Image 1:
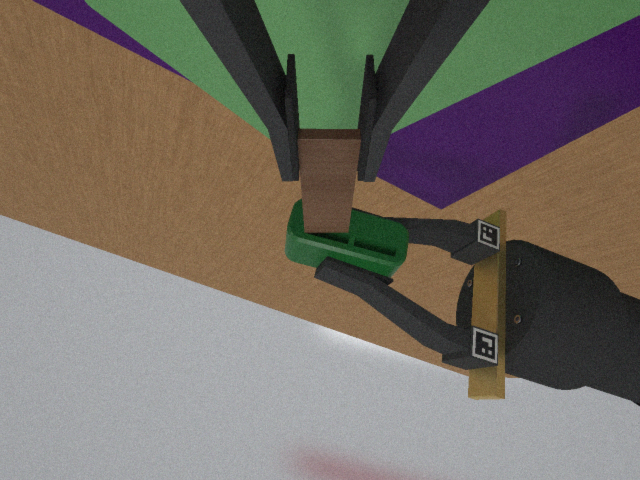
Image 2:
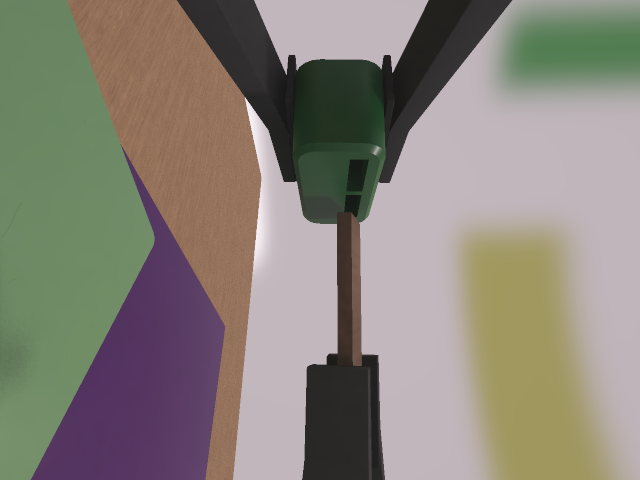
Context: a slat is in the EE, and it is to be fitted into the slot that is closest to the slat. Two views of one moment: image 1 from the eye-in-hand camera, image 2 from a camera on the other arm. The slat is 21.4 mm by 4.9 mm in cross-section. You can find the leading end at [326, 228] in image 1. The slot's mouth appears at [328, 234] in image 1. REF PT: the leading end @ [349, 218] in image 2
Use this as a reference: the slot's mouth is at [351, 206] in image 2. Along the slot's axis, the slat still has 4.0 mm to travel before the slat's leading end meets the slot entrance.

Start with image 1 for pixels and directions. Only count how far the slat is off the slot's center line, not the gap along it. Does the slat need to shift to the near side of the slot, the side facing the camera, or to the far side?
near
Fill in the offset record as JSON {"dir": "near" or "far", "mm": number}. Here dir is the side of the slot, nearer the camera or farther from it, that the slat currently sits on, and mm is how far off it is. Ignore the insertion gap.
{"dir": "far", "mm": 1}
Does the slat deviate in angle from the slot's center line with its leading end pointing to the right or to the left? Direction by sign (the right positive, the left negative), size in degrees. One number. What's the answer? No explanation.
7
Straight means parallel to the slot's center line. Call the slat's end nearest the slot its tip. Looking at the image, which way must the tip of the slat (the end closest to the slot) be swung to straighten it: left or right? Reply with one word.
left
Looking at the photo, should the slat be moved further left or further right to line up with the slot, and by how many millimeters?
Further right, 2 mm
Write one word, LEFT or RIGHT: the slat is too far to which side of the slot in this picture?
LEFT
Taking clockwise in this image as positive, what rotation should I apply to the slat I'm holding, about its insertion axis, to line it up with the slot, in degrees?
+13°
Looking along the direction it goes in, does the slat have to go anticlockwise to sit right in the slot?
No
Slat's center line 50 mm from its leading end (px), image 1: [328, 164]
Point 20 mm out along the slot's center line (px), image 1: [334, 214]
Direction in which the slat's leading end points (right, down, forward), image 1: [-0.01, 0.44, 0.90]
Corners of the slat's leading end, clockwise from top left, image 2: [336, 212], [351, 211], [360, 224], [347, 224]
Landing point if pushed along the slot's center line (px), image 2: [349, 208]
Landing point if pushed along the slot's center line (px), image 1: [325, 231]
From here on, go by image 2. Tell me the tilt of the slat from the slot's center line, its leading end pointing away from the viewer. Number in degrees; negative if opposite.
-7
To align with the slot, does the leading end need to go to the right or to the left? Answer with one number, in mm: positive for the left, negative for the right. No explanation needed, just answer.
-1
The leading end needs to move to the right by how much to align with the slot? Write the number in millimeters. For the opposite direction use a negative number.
1
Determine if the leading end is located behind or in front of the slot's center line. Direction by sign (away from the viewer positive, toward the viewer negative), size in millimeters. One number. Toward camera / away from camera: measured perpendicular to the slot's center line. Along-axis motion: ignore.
2
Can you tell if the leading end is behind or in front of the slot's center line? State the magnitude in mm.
Behind, 2 mm
